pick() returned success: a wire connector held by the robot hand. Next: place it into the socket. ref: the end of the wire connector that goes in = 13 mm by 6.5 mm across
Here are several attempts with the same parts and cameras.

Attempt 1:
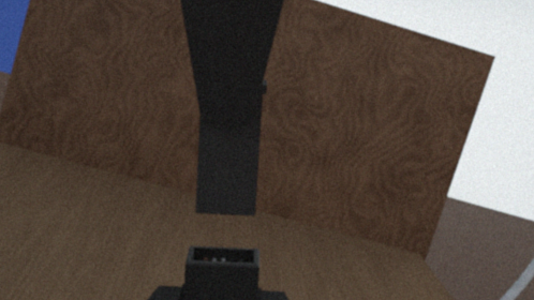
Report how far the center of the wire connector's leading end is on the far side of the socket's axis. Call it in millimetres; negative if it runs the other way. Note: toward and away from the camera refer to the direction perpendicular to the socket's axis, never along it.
0
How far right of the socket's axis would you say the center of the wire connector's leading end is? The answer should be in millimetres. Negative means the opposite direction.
0
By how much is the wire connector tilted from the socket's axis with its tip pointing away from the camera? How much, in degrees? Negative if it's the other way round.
0
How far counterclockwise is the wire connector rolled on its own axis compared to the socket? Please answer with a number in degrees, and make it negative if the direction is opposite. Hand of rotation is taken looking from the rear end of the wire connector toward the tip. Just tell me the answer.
0
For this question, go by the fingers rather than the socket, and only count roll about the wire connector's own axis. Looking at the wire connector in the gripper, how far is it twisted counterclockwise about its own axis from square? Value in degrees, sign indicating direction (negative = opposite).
0
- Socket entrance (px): [223, 255]
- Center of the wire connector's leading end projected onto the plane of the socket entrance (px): [223, 255]

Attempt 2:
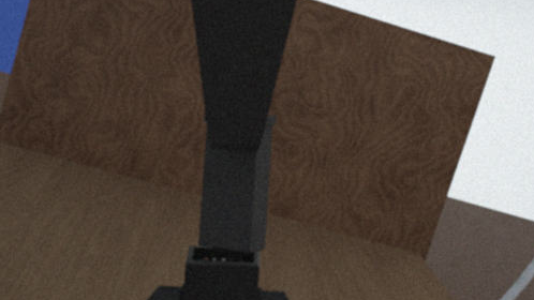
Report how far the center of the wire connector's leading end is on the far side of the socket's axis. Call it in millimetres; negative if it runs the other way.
-5
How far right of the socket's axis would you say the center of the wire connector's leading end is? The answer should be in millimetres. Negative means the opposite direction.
+2
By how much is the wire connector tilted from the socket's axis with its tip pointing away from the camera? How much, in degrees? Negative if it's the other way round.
-15
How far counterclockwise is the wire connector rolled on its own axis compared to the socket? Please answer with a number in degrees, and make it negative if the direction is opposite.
-30
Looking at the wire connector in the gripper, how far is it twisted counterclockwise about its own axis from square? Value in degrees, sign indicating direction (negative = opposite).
-30
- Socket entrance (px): [223, 255]
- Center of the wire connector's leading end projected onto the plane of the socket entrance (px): [230, 263]

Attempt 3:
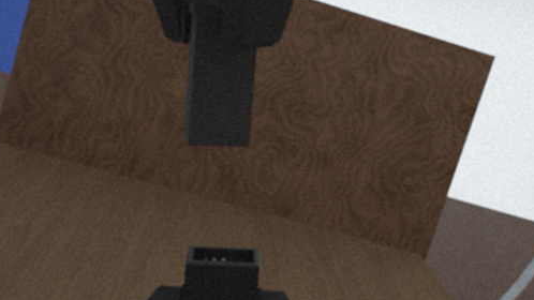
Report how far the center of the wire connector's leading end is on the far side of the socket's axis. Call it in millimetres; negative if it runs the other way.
-3
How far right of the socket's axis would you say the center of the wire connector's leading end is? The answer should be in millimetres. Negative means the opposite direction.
-3
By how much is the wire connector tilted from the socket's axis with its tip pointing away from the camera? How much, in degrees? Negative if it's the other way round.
-3
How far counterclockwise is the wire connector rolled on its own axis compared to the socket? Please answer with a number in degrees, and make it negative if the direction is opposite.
+14
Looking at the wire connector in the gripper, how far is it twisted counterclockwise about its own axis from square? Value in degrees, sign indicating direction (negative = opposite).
-32
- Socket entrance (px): [223, 255]
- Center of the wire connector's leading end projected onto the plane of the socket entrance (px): [210, 259]

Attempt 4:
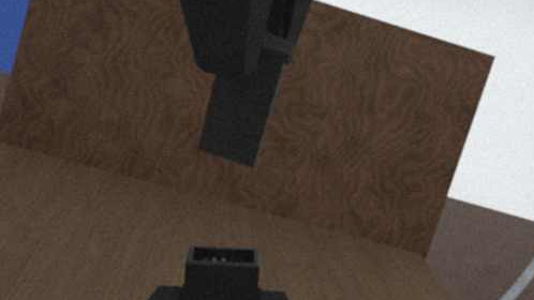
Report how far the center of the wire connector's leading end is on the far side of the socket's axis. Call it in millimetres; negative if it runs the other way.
+5
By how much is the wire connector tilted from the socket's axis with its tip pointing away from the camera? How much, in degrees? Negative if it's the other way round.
+20
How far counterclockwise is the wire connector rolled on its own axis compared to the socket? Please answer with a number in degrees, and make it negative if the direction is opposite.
-10
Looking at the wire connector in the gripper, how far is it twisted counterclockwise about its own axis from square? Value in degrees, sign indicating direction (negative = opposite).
+18
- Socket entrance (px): [223, 255]
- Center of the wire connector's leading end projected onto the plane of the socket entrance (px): [223, 246]
